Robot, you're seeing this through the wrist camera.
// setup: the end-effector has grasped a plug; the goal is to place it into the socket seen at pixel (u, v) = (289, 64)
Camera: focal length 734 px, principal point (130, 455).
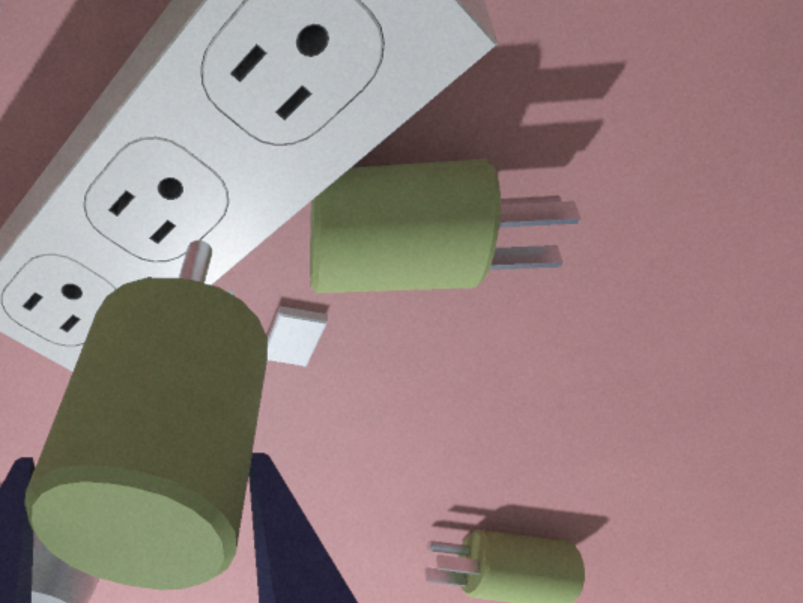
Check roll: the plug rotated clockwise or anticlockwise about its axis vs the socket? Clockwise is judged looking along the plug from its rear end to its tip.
anticlockwise
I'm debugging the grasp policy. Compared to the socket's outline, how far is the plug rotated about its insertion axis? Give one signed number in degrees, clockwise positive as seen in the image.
-37°
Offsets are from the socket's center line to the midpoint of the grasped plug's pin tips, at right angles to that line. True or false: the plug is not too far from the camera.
False
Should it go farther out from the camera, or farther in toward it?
Farther in toward the camera, 16.2 mm.
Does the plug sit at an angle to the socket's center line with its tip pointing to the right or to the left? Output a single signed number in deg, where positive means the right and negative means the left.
6
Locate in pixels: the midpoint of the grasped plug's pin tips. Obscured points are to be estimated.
(198, 276)
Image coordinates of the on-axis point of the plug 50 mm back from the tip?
(139, 489)
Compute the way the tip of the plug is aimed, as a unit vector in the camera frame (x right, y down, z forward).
[0.22, -0.76, 0.60]
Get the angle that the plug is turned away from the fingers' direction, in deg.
15°
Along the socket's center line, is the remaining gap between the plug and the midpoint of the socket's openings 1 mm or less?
no
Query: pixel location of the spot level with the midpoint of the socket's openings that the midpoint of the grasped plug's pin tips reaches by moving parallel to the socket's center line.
(212, 139)
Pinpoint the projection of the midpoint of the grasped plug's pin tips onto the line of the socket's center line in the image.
(289, 203)
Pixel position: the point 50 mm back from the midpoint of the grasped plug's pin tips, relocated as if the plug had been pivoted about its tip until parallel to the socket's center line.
(174, 508)
